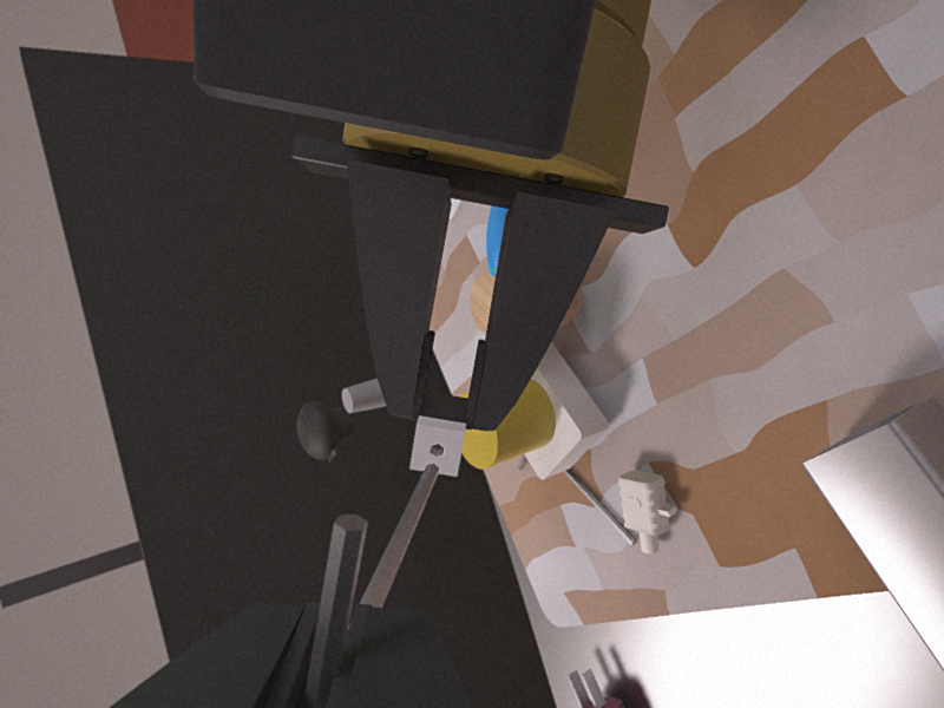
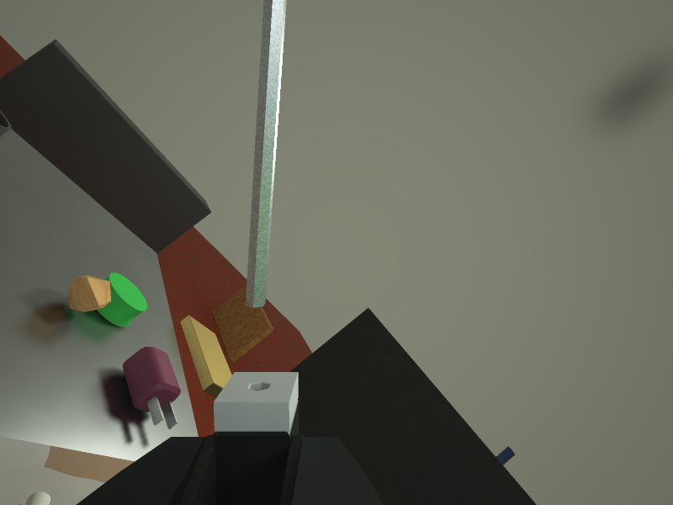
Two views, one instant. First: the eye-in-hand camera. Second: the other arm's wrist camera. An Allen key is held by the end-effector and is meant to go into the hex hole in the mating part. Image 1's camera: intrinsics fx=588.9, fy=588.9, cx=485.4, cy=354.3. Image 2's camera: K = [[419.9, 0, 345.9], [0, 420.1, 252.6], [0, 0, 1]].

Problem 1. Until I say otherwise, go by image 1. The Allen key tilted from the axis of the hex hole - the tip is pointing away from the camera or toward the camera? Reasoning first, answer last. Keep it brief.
Tip at [432, 469]
50 mm back along its center line: [376, 593]
If it were straight, that would be at [404, 626]
The difference has a component of 26.2 px toward the camera
At about 5.06 px/mm, that's 26.2 / 5.06 = 5.2 mm
Its tail end leans asin(5.2 / 50) = 6° that way, so its tip points away from the camera
So: Away

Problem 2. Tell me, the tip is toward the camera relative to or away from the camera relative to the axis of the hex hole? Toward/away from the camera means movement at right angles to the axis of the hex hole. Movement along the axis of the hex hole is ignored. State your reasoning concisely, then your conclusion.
Image 1: tip at [432, 469], hex hole at [437, 450]
Image 2: tip at [255, 305], hex hole at [259, 385]
Let g be the gap along the axis, d the offset away from image 1's camera, and s the offset to the right in image 1
s ≈ -0.4 mm
In image 1 it looks 4.6 mm out along the axis: 0.47 g + 0.88 d = 4.6
In image 2 it looks 13.6 mm out along the axis: 0.92 g + 0.38 d + 0.08 s = 13.6
Solving: g = 16.2 mm, d = -3.4 mm
So: Toward

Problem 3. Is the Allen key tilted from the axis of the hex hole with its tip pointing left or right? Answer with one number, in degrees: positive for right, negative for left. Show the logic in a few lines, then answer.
Tip at [432, 469]
50 mm back along its center line: [376, 593]
If it were straight, that would be at [404, 626]
The difference has a component of 33.4 px left
At about 6.3 px/mm, that's 33.4 / 6.3 = 5.3 mm
Its tail end leans asin(5.3 / 50) = 6° that way, so its tip points right
So: 6
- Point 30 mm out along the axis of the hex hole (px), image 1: [426, 515]
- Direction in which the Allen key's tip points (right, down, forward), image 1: [0.09, -0.20, 0.98]
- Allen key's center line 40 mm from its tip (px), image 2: [271, 62]
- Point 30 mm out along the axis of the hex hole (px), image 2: [255, 226]
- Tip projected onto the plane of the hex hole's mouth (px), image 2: [257, 394]
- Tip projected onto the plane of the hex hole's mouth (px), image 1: [437, 438]
